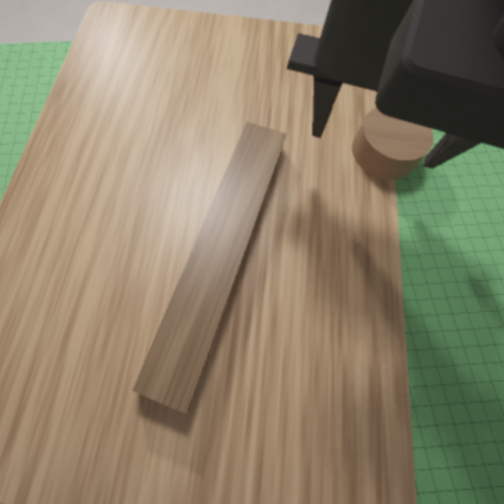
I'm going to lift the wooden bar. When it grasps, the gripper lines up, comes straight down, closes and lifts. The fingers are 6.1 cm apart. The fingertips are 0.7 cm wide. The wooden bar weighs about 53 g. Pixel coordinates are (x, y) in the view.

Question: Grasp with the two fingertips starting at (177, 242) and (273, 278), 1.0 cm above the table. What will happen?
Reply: It's held firmly, and lifts cleanly.
